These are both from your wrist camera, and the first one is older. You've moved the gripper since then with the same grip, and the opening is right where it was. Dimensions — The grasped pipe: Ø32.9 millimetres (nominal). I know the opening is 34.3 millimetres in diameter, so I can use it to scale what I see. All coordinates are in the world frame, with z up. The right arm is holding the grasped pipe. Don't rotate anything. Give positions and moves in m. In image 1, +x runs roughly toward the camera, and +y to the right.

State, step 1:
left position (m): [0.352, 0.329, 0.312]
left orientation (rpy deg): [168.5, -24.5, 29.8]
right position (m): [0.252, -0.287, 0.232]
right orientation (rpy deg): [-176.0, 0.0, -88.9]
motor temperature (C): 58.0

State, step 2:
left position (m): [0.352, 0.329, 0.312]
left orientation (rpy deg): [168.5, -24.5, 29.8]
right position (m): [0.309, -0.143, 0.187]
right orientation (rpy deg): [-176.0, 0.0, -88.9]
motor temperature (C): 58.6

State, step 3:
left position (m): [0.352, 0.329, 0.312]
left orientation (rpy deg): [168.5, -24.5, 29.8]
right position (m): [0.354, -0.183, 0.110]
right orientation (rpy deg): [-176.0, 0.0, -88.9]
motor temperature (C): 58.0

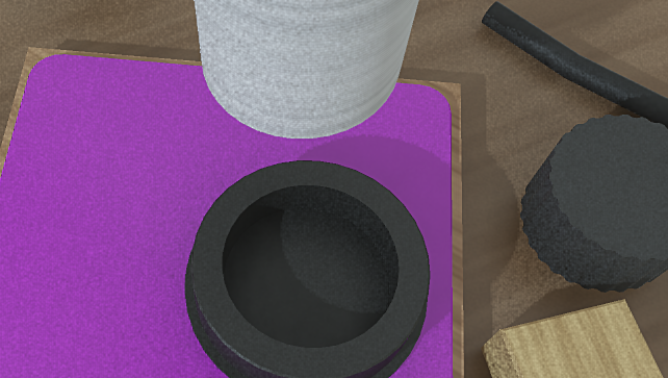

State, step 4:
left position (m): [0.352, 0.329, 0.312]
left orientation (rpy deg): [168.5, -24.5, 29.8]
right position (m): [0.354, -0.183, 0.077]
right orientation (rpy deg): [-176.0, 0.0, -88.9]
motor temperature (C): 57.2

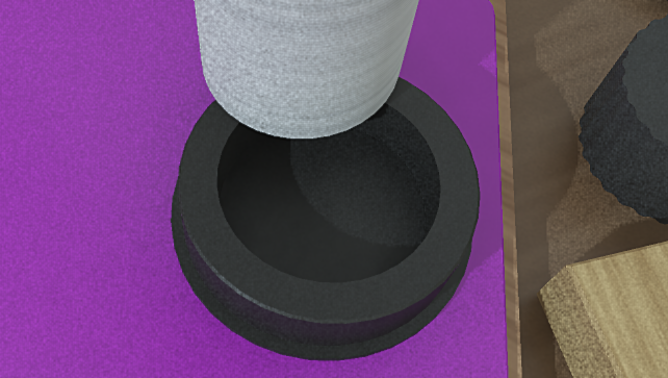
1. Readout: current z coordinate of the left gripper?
0.312
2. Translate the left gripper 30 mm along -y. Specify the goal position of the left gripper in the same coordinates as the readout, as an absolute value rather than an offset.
[0.352, 0.299, 0.312]
